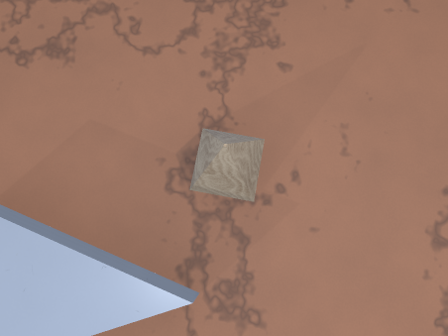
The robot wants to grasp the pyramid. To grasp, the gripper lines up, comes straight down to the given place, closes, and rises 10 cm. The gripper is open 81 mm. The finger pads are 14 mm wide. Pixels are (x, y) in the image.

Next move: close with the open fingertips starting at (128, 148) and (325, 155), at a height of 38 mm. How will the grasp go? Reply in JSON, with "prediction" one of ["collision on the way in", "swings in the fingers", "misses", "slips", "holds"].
{"prediction": "holds"}
